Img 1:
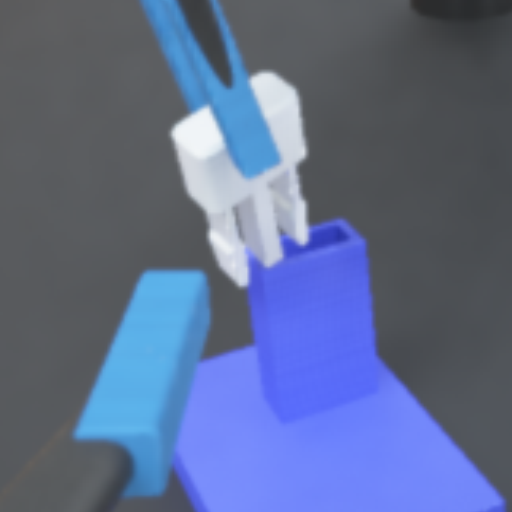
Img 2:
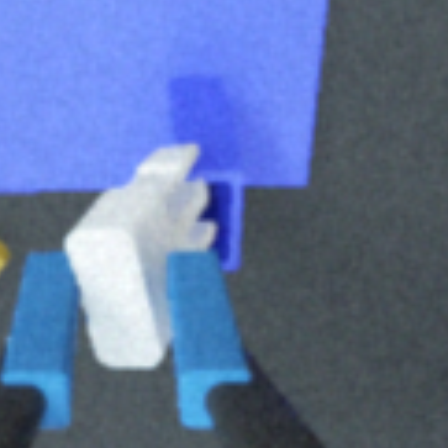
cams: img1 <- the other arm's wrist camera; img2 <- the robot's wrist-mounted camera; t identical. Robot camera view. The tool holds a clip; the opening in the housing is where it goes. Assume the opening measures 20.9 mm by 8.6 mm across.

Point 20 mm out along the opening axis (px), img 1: (293, 163)
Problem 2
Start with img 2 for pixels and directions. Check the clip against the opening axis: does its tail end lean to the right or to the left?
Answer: Left
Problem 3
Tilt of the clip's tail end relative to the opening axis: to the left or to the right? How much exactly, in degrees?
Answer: Left, 18°
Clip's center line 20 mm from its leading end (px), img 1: (251, 192)
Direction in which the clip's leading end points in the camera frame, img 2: [0.38, -0.40, 0.84]
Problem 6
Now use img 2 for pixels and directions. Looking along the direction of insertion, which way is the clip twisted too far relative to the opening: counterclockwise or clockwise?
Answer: counterclockwise
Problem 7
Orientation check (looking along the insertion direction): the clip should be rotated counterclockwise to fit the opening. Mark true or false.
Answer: False
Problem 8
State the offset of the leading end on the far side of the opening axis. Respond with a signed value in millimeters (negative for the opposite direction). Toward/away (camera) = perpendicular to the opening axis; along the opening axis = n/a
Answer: -11.6
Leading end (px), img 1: (264, 253)
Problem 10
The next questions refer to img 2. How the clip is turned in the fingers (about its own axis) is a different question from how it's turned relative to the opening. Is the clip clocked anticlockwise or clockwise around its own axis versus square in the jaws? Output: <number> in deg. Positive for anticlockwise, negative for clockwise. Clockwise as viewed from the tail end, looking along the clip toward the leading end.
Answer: 13
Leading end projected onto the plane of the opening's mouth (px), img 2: (185, 180)
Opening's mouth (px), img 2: (209, 225)
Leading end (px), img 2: (186, 190)
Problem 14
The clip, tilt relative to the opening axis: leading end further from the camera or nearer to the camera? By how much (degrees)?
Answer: Further, 12°
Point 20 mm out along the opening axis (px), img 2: (219, 288)
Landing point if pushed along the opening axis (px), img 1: (265, 266)
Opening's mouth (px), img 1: (303, 243)
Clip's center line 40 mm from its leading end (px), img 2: (119, 291)
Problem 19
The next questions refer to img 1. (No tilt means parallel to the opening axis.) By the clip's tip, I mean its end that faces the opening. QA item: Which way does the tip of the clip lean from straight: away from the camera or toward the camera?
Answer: The tip leans 21° away from the camera.
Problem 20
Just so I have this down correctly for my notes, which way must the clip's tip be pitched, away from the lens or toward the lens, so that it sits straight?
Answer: Toward
